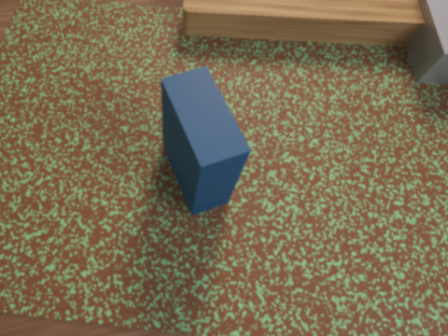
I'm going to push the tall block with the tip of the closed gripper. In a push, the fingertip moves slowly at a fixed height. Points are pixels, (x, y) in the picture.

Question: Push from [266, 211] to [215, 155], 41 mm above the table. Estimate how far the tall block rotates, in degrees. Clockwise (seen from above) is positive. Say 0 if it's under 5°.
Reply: 0
